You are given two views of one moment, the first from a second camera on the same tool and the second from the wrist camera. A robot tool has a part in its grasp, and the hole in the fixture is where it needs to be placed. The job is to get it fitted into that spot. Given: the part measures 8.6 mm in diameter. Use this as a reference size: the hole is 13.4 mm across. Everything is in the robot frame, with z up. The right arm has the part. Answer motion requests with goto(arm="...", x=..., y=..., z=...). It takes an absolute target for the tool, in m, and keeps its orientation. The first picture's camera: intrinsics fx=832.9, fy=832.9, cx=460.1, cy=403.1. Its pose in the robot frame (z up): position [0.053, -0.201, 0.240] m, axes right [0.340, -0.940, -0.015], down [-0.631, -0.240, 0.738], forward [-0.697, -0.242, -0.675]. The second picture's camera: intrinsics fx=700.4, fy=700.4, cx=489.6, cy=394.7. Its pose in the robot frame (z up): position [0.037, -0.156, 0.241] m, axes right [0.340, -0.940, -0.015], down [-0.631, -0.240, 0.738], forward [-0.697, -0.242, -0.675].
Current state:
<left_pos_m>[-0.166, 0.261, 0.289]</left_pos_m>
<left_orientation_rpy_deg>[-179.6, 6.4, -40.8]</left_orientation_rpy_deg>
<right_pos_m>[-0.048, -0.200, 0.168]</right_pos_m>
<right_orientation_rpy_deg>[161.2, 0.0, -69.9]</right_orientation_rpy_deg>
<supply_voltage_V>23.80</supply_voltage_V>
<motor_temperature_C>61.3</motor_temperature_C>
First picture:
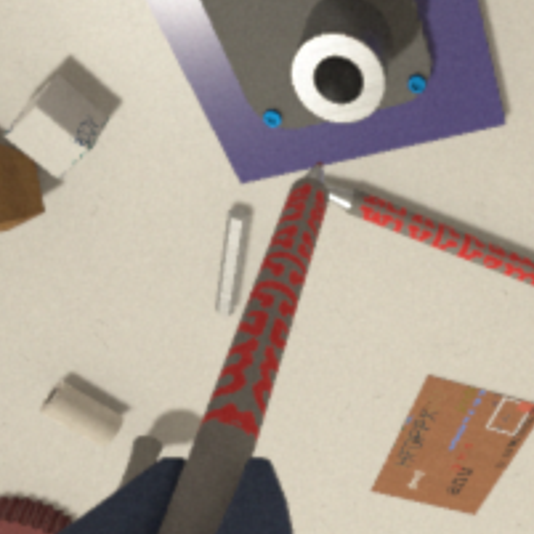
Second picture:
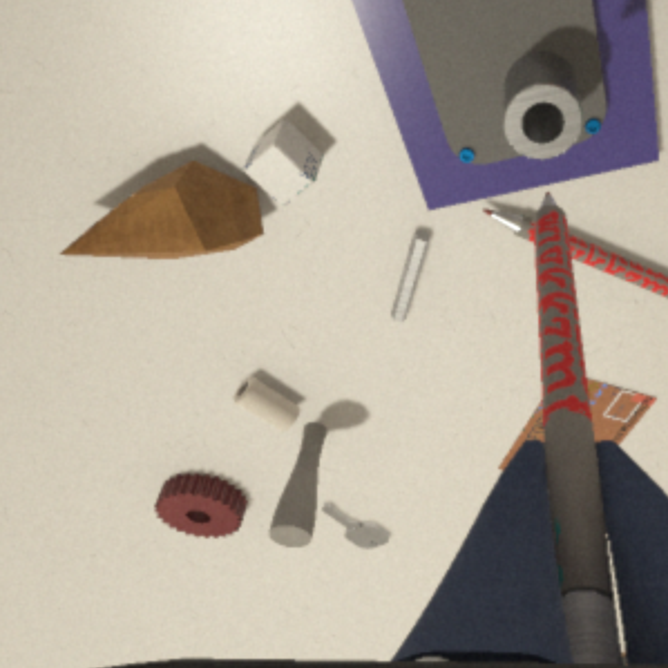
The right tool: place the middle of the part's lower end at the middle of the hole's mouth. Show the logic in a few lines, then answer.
Now at [-0.048, -0.200, 0.168]
Move by [0.001, 0.000, -0.037]
x: -0.048 + 0.001 = -0.047
y: -0.200 + 0.000 = -0.200
z: 0.168 - 0.037 = 0.131
So: goto(arm="right", x=-0.047, y=-0.200, z=0.131)
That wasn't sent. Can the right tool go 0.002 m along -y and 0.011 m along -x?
goto(arm="right", x=-0.059, y=-0.202, z=0.168)
